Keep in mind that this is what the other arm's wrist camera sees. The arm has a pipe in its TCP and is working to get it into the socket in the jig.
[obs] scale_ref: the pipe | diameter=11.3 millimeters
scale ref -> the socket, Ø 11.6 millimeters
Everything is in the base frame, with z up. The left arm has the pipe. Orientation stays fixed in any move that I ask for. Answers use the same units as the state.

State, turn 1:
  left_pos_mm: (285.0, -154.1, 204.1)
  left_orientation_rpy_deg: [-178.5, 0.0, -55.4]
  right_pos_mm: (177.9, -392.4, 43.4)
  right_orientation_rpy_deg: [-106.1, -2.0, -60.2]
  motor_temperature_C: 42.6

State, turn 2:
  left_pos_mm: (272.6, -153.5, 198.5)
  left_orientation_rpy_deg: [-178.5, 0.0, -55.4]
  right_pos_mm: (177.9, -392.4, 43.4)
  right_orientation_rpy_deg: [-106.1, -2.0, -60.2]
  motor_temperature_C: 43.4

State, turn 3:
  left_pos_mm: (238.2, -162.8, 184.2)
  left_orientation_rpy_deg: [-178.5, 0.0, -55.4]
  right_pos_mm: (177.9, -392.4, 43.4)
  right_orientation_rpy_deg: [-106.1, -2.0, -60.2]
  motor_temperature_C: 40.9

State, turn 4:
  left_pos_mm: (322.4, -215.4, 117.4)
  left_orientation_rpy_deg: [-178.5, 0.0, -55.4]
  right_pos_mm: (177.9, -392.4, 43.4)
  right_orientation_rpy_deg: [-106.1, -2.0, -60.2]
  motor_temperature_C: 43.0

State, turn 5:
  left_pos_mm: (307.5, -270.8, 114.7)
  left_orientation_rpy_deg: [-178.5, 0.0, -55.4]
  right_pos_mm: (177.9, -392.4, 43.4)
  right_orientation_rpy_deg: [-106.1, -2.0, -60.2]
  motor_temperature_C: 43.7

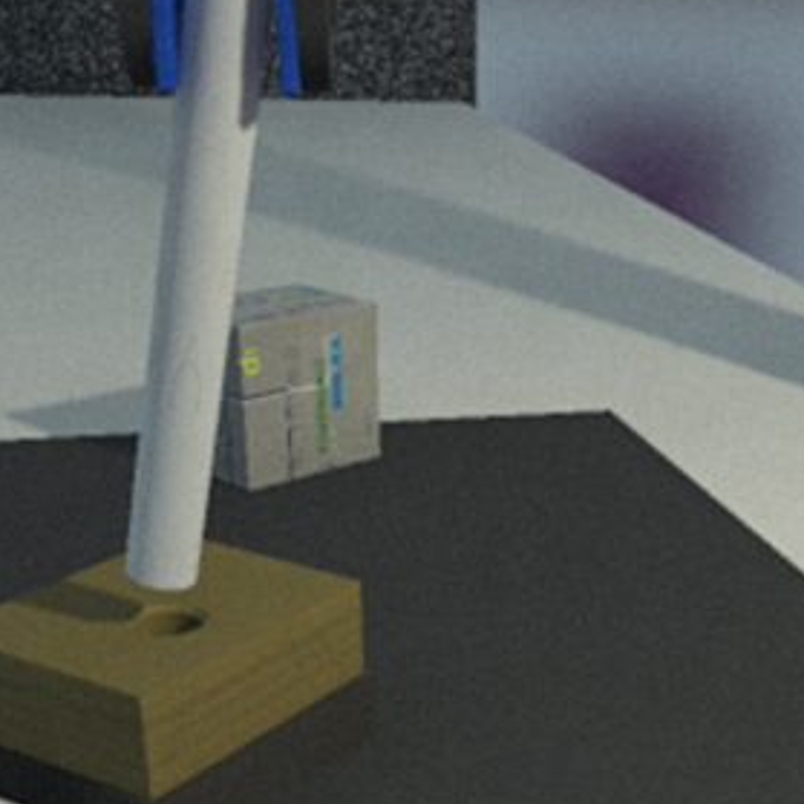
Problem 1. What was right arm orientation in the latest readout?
[-106.1, -2.0, -60.2]
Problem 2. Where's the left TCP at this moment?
(307.5, -270.8, 114.7)
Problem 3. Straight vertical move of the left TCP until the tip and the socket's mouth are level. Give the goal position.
(307.5, -270.8, 105.7)
